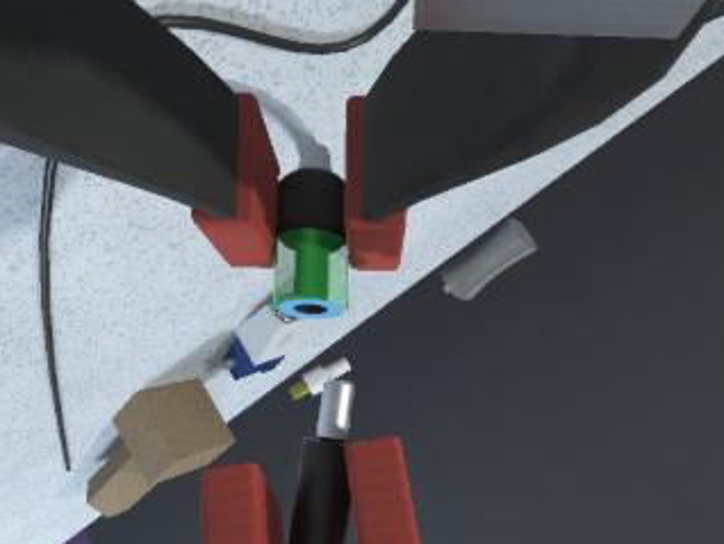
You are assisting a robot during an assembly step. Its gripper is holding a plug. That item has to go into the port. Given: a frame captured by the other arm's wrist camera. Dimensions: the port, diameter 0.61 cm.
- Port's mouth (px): (310, 309)
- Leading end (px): (339, 380)
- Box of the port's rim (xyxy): [293, 303, 328, 314]
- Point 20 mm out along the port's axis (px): (307, 420)
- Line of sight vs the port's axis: 72.8°
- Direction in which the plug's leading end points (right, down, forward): [0.14, -0.99, -0.01]
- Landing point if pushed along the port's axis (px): (341, 311)
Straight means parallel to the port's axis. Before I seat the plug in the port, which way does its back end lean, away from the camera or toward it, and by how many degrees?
Away from the camera, by 8.7 degrees.
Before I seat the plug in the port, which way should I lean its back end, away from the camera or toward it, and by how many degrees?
Toward the camera, by 8.7 degrees.
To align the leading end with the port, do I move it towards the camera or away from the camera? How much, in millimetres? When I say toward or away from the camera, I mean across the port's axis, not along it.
Towards, 1 mm
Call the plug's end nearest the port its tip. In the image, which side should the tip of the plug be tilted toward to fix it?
Left
